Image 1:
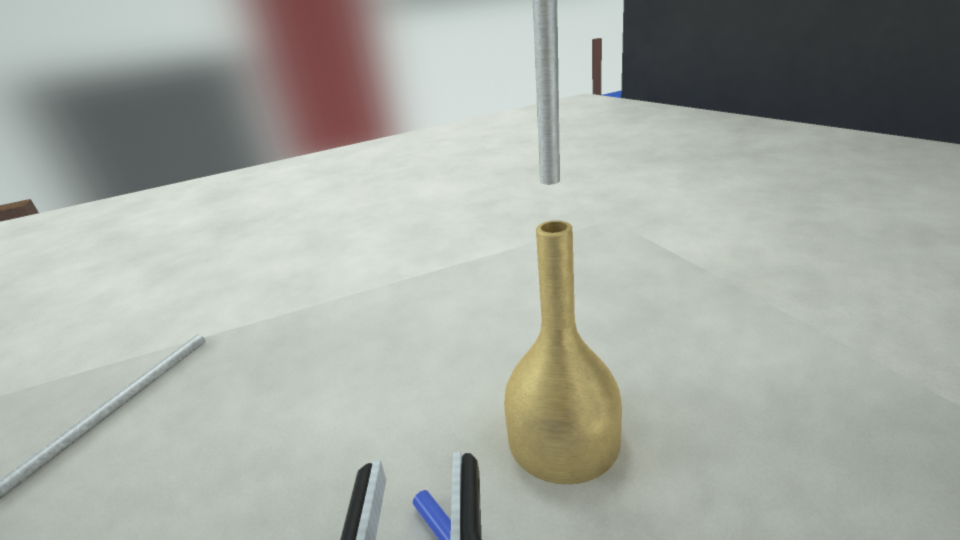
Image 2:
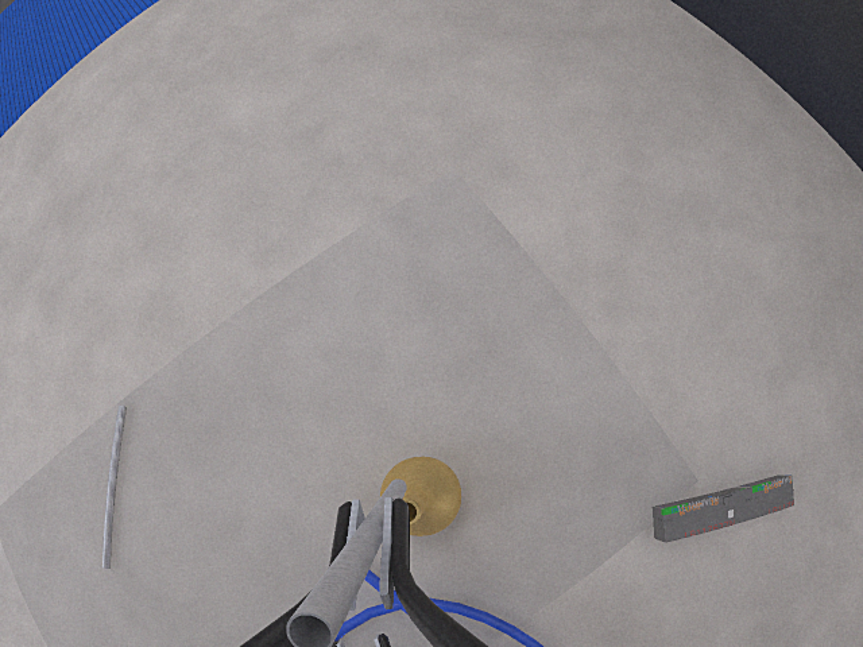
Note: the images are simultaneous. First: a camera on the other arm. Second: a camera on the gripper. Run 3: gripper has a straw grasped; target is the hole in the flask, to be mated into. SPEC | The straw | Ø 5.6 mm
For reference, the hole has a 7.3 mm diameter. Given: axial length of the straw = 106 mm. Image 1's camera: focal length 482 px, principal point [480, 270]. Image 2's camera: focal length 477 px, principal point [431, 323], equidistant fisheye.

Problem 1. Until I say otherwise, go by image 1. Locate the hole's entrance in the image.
[554, 227]
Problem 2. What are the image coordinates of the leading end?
[550, 180]
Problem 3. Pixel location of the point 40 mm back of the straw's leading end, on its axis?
[545, 22]
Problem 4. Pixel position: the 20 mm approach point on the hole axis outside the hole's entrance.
[550, 155]
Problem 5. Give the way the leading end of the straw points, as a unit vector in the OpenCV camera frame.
[0.11, 0.82, 0.56]
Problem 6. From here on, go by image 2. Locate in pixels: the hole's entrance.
[406, 512]
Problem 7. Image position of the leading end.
[398, 487]
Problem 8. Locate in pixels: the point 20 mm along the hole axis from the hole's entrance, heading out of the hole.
[399, 519]
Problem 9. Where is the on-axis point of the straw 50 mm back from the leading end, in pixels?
[377, 523]
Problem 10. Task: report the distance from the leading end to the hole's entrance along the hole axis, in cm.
1.01 cm
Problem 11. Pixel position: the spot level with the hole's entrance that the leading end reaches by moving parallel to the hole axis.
[401, 485]
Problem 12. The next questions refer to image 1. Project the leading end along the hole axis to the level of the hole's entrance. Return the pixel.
[551, 213]
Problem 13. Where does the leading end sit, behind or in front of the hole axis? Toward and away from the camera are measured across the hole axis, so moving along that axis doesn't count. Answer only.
behind
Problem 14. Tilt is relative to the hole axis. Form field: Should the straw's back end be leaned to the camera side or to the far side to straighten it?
The back end should be leaned 6° to the far side.
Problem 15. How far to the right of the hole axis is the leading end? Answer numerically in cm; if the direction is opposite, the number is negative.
-0.05
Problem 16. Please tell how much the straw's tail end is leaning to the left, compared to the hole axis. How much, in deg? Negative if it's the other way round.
-1
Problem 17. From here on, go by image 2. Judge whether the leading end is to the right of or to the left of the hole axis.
left
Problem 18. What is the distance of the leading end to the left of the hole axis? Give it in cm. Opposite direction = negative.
0.16
